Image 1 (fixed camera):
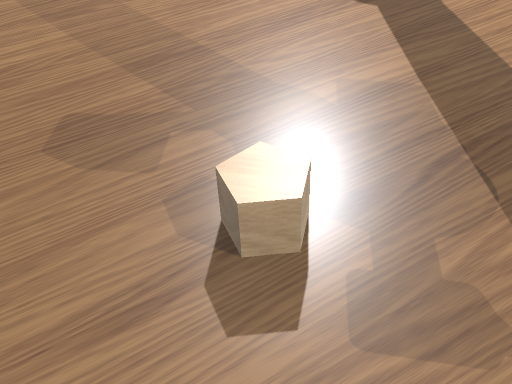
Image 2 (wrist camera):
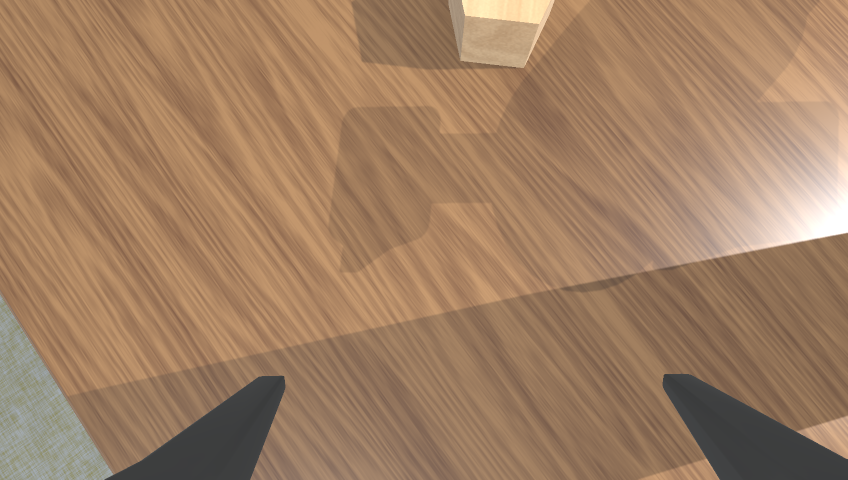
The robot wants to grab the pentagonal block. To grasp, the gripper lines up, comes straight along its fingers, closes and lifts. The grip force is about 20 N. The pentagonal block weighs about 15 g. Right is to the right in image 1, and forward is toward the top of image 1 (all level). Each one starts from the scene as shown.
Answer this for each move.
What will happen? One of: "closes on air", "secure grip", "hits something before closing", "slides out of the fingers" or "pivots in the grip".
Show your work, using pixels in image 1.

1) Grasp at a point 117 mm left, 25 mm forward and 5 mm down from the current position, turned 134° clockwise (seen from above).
Open fingertips: (192, 106) and (372, 226)
Their height above the table: 34 mm
Way in: clear.
Between the pads: nothing. They close 5 mm short of it.
Answer: closes on air

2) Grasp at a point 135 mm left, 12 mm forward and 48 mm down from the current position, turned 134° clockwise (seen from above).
Open fingertips: (160, 204) and (312, 340)
Their height above the table: -9 mm
Way in: a finger hits the table at (145, 195).
Answer: hits something before closing
